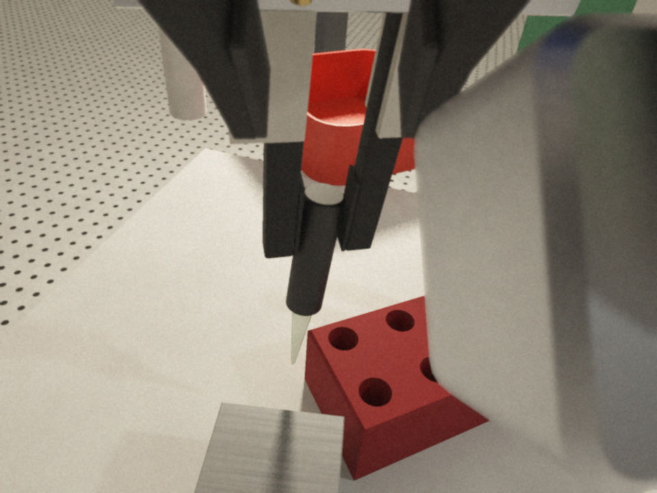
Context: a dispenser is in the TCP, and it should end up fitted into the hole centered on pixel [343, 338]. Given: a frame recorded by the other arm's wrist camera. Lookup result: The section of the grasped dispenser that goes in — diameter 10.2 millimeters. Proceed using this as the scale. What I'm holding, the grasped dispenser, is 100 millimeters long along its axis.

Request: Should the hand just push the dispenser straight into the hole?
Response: Not yet. Swing the dispenser's back end 5° left, pivoting on its lower end. Move the dispenser 24.8 mm right and 21.9 mm to the far side. Then push it straight in.
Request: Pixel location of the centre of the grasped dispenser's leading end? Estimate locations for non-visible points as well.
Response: [292, 363]
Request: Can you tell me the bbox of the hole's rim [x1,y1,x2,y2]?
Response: [328, 326, 358, 350]
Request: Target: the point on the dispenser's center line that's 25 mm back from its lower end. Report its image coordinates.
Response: [299, 329]
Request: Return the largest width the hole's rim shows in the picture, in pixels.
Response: 31
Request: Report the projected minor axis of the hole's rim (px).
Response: 24
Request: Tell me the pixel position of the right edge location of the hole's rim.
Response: [358, 339]
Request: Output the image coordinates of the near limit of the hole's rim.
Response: [342, 350]
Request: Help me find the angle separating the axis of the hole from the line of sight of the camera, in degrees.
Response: 41
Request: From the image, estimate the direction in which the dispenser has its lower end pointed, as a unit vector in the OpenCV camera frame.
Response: [-0.17, 0.78, 0.60]
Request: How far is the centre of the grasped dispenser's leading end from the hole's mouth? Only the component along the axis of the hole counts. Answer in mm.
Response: 3.9 mm
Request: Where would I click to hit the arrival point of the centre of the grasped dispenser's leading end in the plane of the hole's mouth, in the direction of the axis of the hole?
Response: [292, 368]
